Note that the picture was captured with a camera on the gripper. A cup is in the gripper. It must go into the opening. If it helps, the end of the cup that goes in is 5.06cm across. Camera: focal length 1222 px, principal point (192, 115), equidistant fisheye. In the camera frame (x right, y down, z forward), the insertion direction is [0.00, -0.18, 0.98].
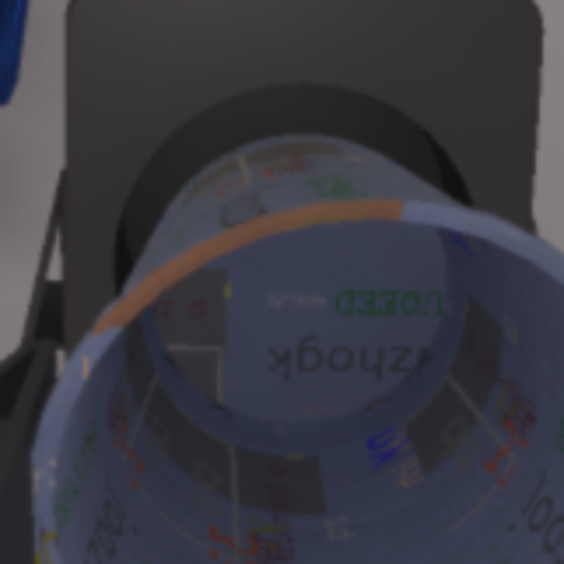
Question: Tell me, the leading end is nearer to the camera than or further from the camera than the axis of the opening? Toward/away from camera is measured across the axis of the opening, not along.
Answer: Further
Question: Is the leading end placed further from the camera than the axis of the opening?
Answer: Yes
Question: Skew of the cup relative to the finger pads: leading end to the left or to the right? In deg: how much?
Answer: 0°
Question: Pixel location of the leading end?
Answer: (300, 285)
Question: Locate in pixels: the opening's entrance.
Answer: (299, 267)
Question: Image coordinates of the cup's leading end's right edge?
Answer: (447, 245)
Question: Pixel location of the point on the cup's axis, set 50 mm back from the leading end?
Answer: (331, 408)
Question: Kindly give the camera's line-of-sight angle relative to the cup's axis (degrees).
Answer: 19°
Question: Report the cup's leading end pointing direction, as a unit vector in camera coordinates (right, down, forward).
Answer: [0.00, -0.18, 0.98]
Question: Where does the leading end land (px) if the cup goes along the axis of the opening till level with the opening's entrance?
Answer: (299, 284)
